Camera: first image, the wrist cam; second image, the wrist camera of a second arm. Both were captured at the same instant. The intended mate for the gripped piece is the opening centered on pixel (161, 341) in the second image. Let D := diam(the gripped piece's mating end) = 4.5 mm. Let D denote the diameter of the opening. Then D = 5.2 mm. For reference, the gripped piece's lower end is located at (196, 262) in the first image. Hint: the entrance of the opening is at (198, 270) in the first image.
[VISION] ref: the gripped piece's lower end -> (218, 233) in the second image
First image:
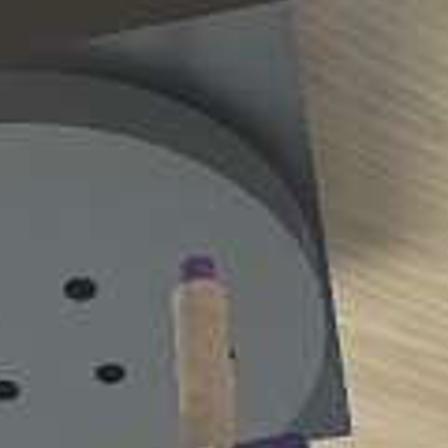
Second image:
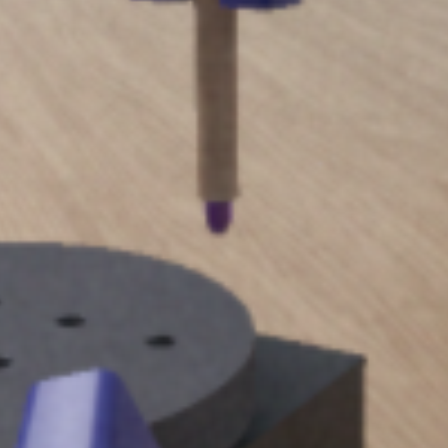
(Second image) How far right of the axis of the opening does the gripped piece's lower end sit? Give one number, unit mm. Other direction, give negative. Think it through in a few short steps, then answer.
Tip at (218, 233), opening at (161, 341)
Gap along the axis ≈ 14.3 mm
Pushed straight in, it lands at (220, 312)
Its miss has a component of 58.9 px right
Scale that way ≈ 5.99 px/mm
Offset = 58.9 / 5.99 = 9.8 mm
Answer: 9.8
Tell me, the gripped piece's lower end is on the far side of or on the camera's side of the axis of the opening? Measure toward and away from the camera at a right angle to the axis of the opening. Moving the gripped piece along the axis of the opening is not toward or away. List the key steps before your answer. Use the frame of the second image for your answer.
The second image: tip at (218, 233), opening at (161, 341)
The first image: tip at (196, 262), opening at (198, 270)
Let g be the gap along the axis, d the offset away from the second image's camera, and s the offset to the right in the second image
s ≈ 9.8 mm
In the second image it looks 17.7 mm out along the axis: 0.92 g + 0.38 d - 0.01 s = 17.7
In the first image it looks -1.0 mm out along the axis: 0.7 g - 0.55 d - 0.45 s = -1.0
Solving: g = 14.4 mm, d = 12.1 mm
Answer: far side
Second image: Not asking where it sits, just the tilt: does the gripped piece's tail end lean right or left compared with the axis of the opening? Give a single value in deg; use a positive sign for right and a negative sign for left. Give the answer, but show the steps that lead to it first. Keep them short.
Tip at (218, 233)
30 mm back along its center line: (215, 57)
If it were straight, that would be at (215, 57)
The difference has a component of 0.0 px right
At about 6.19 px/mm, that's 0.0 / 6.19 = 0.0 mm
Its tail end leans asin(0.0 / 30) = 0° that way
Answer: 0
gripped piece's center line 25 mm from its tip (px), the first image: (207, 404)
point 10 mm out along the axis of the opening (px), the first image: (201, 317)
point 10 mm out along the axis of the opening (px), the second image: (160, 283)
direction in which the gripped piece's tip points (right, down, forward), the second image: [0.01, 0.94, 0.34]
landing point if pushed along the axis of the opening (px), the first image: (191, 192)
